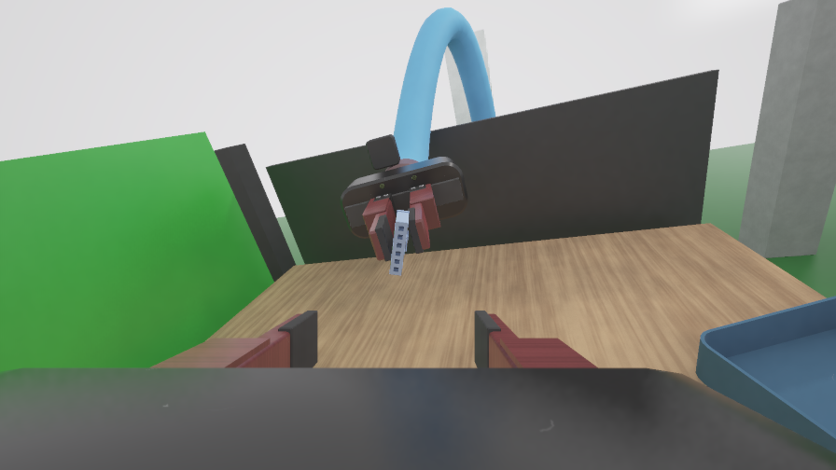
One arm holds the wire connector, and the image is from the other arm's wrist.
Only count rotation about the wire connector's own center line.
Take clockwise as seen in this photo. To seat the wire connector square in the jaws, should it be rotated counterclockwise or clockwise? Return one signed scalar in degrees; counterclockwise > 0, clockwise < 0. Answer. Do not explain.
22.7
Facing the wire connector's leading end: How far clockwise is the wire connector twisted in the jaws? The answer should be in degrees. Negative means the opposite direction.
22.7
